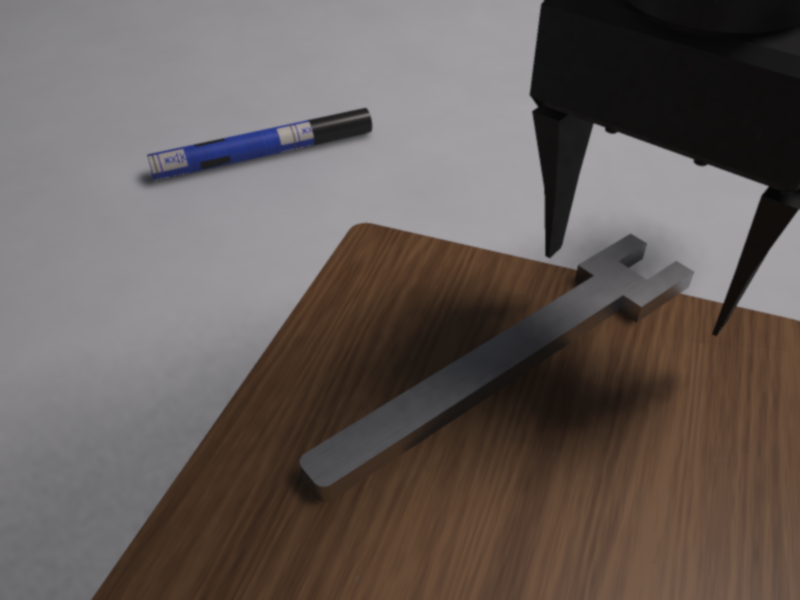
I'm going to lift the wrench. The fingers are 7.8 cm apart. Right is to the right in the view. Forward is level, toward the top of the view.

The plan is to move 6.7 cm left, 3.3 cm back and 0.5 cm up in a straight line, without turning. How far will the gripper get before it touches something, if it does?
All the way
